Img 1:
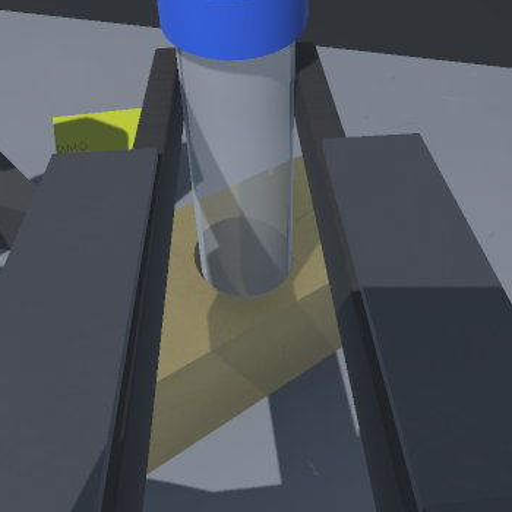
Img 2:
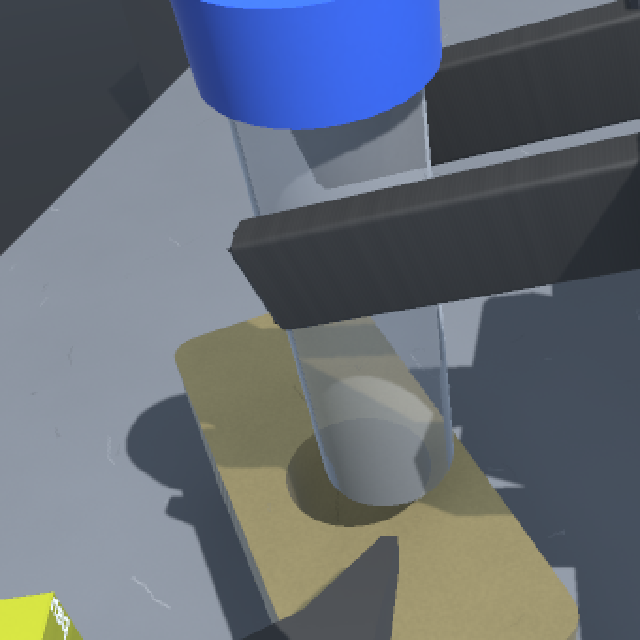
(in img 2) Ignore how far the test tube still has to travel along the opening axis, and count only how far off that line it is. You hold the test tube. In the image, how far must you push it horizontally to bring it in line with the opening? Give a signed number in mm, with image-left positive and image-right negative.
+6 mm
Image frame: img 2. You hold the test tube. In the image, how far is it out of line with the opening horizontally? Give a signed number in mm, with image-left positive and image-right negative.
-6 mm
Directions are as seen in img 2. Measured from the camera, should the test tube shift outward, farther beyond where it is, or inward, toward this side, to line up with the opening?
Outward
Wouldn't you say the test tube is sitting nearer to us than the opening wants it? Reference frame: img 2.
Yes
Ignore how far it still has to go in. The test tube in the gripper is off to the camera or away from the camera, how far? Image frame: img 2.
To the camera, 2 mm.
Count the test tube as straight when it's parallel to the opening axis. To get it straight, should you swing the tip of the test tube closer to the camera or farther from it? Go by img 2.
closer
